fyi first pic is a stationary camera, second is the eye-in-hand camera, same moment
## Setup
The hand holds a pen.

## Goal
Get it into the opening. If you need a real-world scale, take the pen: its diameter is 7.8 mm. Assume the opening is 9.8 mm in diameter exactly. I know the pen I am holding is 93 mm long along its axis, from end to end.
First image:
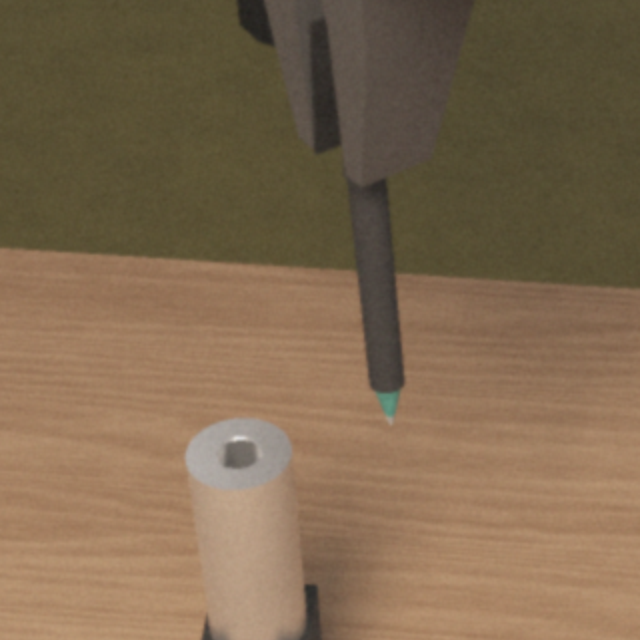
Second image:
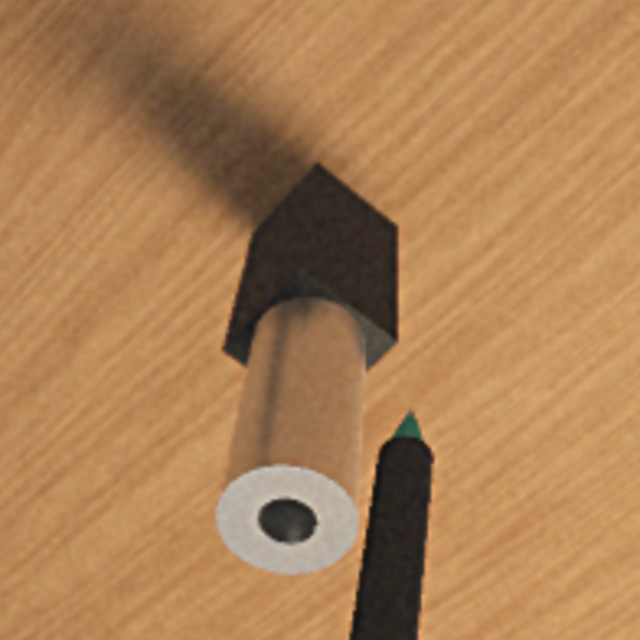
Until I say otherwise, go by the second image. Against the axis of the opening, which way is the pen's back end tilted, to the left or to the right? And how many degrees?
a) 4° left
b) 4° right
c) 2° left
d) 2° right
a
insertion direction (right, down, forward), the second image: [0.03, -0.38, 0.93]
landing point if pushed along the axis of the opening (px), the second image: (410,384)
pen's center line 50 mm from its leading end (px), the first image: (372,234)
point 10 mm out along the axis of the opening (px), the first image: (235,420)
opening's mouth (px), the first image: (238,453)

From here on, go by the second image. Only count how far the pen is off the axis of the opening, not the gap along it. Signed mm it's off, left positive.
-18.2 mm
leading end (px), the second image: (411,411)
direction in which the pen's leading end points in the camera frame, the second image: [0.11, -0.38, 0.92]
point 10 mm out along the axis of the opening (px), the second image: (282,561)
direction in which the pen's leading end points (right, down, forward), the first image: [0.05, 0.81, 0.59]
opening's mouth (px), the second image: (286,521)
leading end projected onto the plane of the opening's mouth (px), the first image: (392,448)
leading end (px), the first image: (391,423)

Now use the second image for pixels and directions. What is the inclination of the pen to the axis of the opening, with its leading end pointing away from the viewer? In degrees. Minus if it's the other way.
-1

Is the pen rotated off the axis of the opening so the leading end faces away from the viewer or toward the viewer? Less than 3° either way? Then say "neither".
neither

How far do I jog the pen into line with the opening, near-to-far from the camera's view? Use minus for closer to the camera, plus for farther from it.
+29.0 mm

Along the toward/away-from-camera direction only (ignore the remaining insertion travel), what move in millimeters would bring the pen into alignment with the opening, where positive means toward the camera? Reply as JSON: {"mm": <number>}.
{"mm": -29.0}

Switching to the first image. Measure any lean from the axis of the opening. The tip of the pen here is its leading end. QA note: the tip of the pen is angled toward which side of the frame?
Right

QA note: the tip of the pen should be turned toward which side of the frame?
Left
